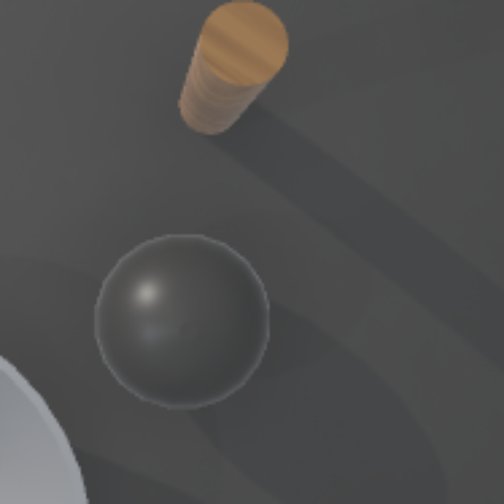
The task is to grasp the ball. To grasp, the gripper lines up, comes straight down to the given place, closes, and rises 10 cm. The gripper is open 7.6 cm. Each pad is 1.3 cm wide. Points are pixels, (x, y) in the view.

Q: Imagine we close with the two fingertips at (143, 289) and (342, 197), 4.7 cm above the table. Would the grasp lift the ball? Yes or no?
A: No
